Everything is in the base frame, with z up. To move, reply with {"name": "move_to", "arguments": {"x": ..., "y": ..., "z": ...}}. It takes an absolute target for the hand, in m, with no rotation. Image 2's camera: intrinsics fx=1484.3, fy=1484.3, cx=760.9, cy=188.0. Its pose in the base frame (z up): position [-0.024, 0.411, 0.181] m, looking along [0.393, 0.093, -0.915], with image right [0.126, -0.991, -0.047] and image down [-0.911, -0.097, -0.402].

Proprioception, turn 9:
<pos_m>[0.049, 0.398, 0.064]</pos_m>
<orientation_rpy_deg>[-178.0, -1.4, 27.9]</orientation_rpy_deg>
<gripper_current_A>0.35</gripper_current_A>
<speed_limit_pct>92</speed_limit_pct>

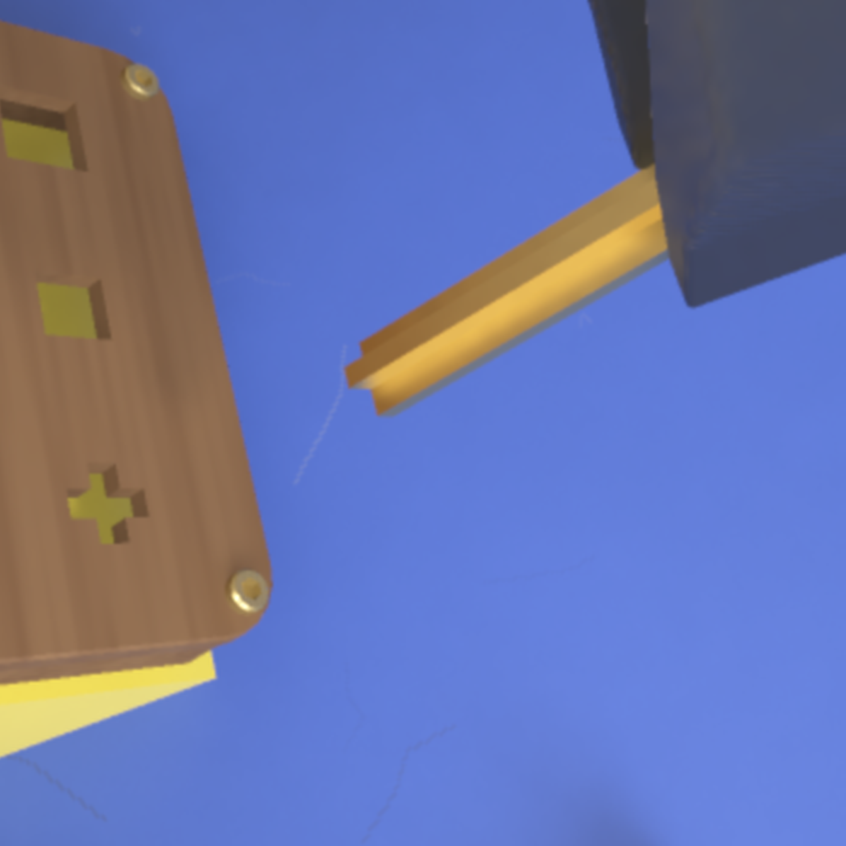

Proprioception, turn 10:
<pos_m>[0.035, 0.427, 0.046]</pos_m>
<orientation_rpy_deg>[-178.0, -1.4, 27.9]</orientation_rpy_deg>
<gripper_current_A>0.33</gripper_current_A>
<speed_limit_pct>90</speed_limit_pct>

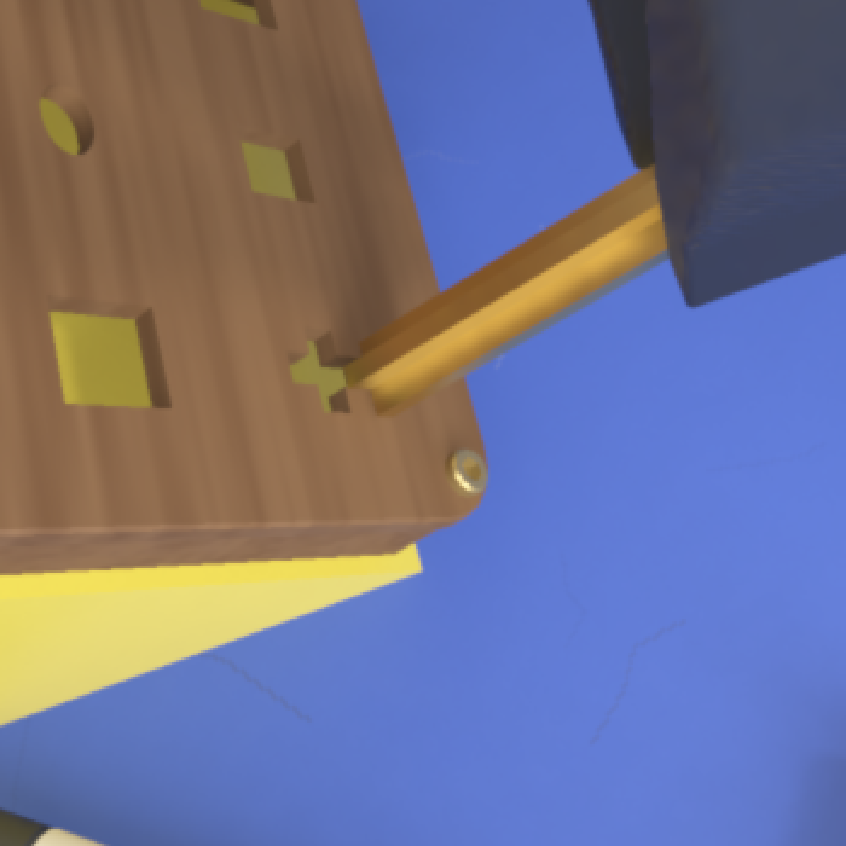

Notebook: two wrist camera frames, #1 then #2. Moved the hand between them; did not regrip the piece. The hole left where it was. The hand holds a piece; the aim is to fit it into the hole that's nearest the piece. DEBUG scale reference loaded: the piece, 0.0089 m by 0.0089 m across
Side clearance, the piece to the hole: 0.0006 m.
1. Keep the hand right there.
{"name": "move_to", "arguments": {"x": 0.035, "y": 0.427, "z": 0.046}}
